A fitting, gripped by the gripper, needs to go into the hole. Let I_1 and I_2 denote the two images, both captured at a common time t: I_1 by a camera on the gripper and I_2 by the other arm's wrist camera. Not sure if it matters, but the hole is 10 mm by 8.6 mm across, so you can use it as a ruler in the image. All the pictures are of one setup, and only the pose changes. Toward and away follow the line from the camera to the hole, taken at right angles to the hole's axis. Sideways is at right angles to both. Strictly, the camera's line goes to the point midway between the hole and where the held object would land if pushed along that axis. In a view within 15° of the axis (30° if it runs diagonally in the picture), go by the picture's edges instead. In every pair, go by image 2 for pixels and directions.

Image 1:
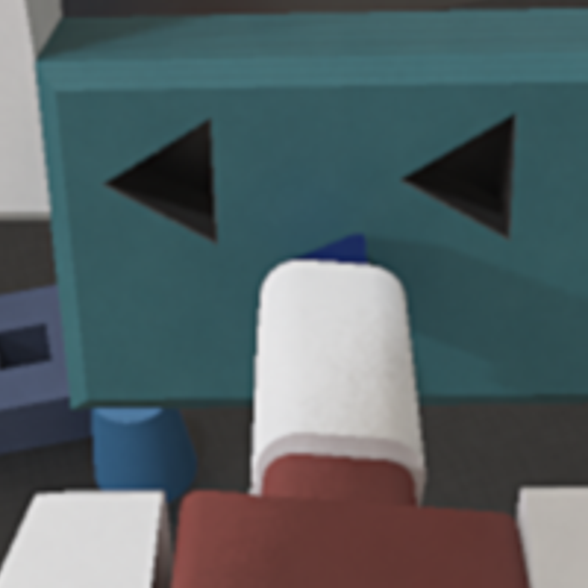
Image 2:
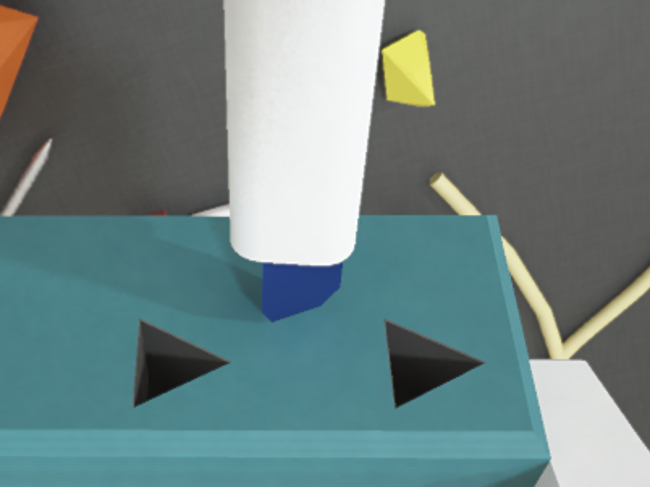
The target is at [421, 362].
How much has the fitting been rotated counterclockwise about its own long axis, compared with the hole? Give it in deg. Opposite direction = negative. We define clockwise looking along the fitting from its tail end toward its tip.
-6

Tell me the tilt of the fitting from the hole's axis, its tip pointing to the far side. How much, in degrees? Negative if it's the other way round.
-4

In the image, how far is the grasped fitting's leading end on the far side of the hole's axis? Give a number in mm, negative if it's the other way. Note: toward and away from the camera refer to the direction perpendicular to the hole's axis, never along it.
3.9
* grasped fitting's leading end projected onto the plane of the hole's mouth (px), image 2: [289, 306]
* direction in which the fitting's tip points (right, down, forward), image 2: [0.03, 0.61, 0.79]

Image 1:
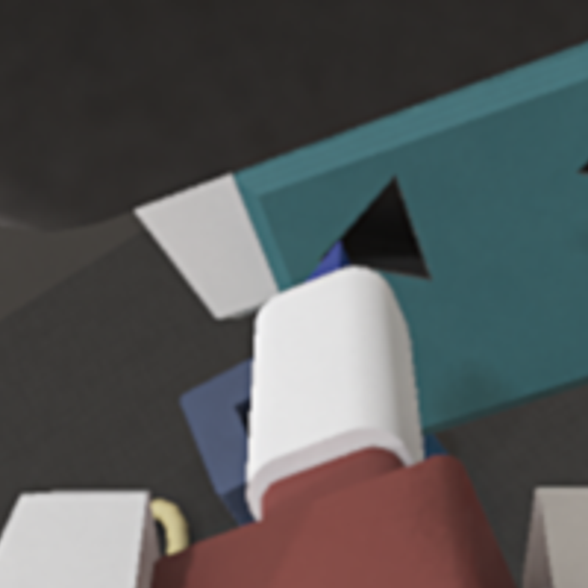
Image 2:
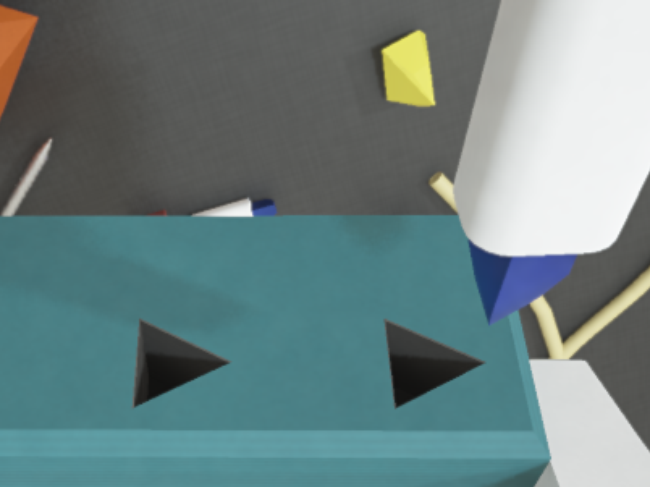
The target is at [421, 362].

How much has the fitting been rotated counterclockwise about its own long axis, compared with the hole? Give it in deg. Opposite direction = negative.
3

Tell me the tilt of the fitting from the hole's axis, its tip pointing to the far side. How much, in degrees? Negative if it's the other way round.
-2

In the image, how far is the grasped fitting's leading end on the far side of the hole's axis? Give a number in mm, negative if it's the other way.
-0.7
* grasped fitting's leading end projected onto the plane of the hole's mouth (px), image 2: [467, 383]
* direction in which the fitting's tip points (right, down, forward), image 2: [0.02, 0.59, 0.81]

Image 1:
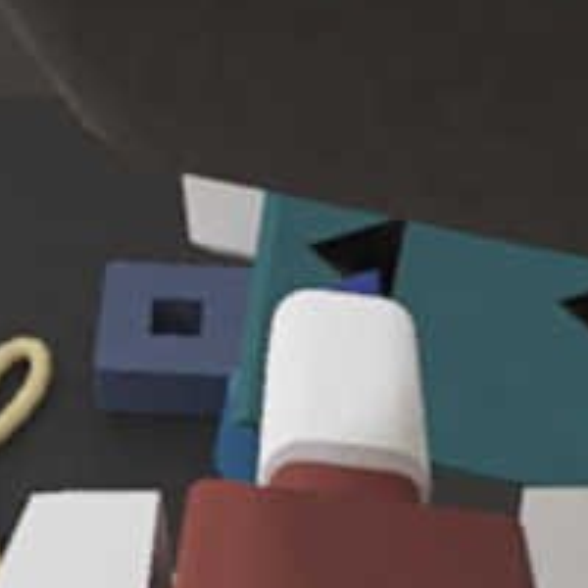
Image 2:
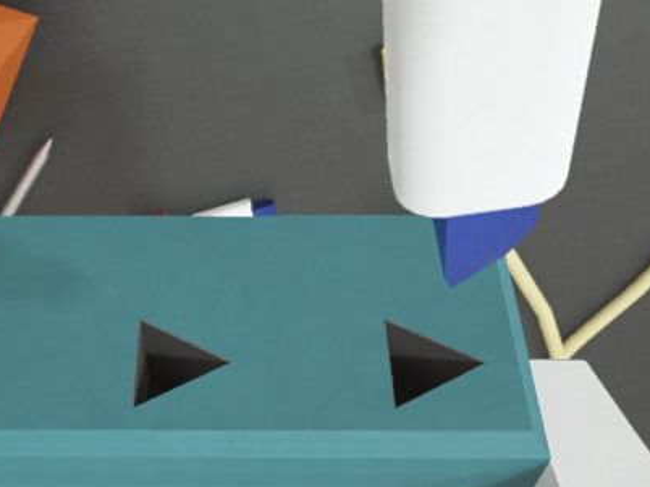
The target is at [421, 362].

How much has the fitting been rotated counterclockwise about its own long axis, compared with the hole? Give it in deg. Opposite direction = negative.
1

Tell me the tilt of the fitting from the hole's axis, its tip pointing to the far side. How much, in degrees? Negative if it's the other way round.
4

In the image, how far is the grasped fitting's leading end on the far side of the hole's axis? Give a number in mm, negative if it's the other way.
-2.5
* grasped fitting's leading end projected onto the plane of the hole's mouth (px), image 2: [425, 386]
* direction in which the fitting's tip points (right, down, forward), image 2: [0.19, 0.54, 0.82]

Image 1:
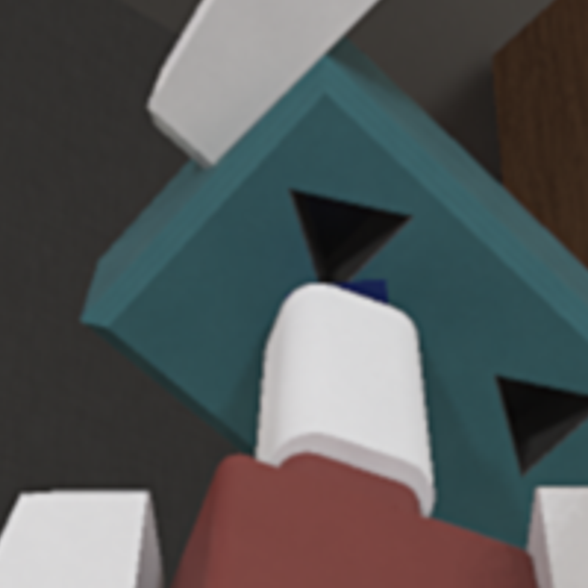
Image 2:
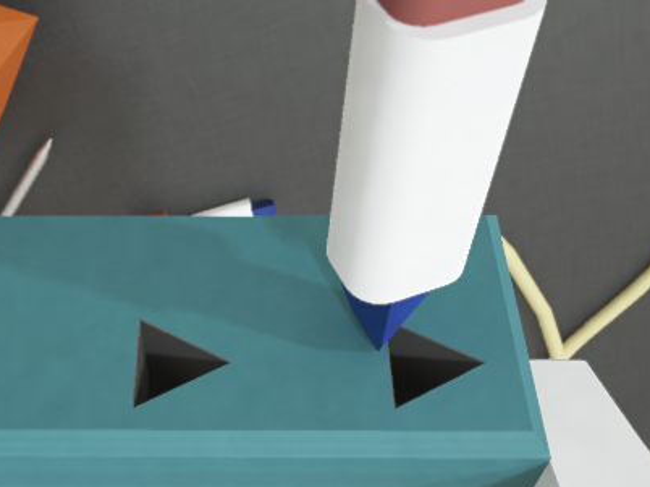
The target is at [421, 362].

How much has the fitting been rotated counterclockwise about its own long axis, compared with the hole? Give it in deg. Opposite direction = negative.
22

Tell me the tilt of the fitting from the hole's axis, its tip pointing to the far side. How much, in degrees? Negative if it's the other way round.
-1

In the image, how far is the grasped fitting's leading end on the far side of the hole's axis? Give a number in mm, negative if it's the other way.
2.7
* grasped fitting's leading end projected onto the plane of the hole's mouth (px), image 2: [379, 328]
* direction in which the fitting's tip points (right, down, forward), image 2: [0.02, 0.57, 0.82]

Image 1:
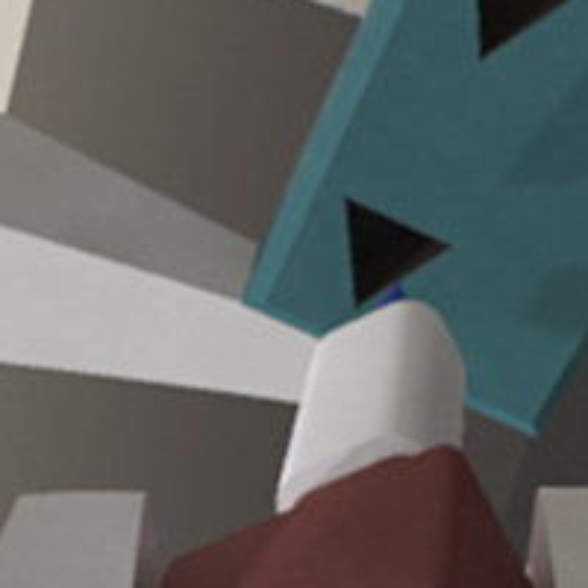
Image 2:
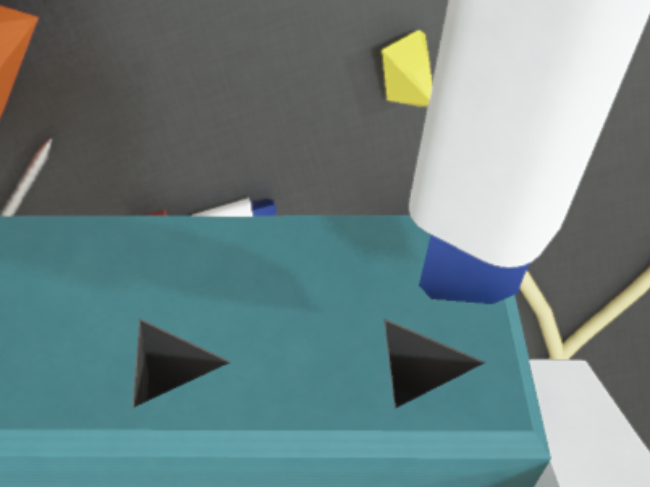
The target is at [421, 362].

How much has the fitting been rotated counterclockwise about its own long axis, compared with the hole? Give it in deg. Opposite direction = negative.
-38

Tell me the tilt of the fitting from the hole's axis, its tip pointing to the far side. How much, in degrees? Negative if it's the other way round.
2

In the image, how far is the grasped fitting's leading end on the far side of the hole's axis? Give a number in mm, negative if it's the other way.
3.2
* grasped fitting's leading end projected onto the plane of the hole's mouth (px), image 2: [444, 340]
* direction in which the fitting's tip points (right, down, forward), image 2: [0.05, 0.52, 0.85]

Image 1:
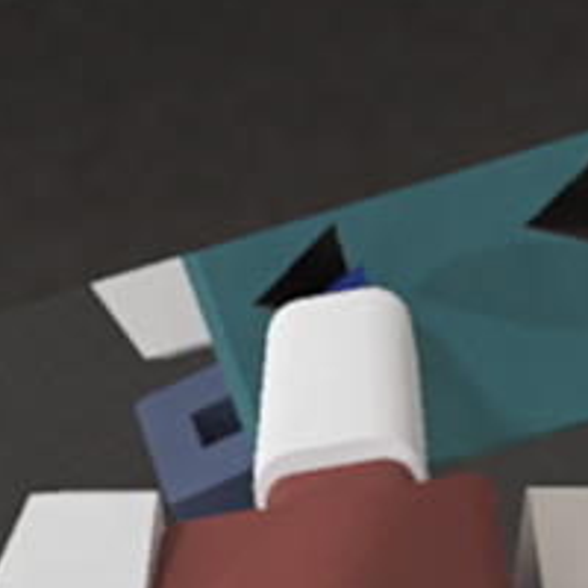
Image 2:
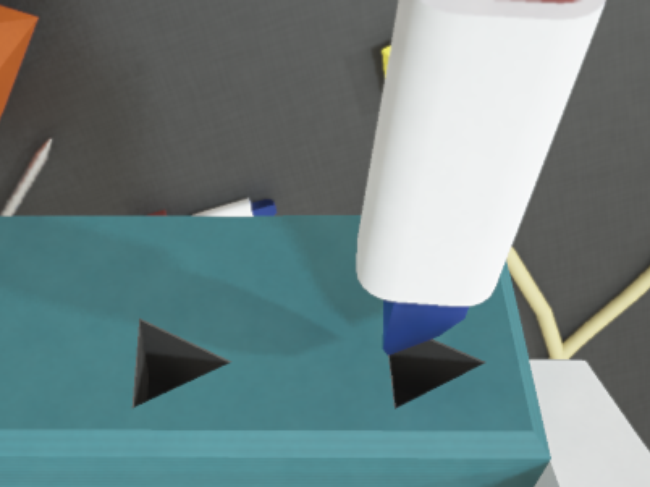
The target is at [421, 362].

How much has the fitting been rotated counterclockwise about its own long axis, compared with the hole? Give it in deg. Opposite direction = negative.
-6

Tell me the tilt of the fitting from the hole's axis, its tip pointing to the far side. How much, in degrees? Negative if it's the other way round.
0
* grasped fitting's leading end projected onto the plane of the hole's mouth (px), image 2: [397, 361]
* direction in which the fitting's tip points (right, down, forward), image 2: [0.01, 0.55, 0.83]
